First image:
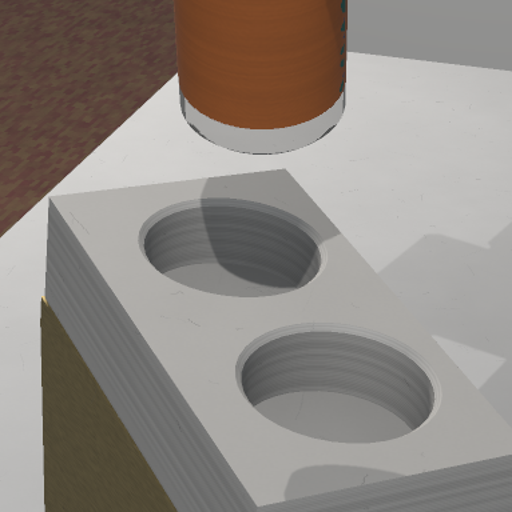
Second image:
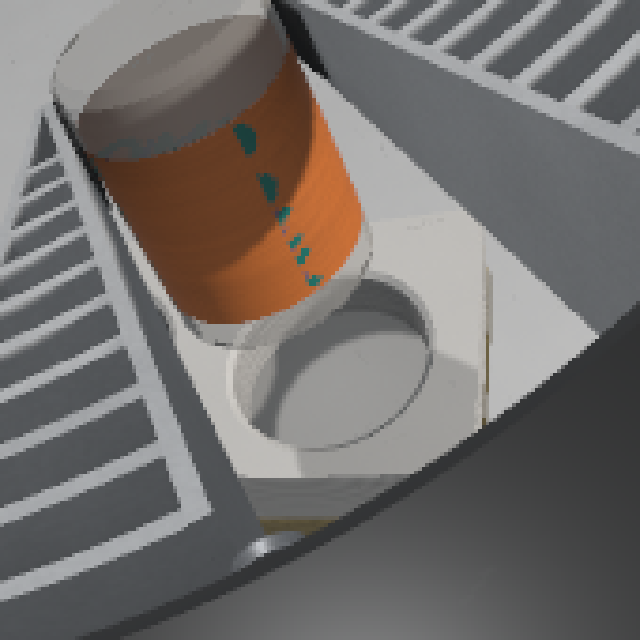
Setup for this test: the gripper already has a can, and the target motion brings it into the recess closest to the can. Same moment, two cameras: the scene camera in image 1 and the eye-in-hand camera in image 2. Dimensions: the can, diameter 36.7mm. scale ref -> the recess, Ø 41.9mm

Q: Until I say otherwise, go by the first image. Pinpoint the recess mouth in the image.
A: (233, 245)

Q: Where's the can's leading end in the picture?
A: (263, 107)

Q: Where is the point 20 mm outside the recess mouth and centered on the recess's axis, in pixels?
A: (241, 171)

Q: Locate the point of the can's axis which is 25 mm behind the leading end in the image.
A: (261, 14)

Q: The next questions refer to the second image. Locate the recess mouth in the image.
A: (328, 356)

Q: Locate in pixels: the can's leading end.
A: (278, 277)

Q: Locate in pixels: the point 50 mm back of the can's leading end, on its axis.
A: (171, 66)

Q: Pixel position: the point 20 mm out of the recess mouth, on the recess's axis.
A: (312, 311)

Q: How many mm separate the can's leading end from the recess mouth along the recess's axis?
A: 37.5 mm

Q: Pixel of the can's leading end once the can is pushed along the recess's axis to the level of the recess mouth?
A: (314, 365)

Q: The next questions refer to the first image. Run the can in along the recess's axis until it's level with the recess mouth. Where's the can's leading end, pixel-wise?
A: (246, 250)

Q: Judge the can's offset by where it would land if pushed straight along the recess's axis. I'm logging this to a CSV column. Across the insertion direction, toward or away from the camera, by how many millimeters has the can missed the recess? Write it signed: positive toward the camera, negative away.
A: 1.6

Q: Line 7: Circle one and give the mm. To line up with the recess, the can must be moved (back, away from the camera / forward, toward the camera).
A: Back, away from the camera, 1.6 mm

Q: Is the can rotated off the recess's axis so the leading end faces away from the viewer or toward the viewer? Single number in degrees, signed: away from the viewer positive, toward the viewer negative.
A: +13

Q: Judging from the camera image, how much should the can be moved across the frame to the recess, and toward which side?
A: 3.2 mm toward the left

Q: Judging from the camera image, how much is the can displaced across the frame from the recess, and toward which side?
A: 3.2 mm toward the right
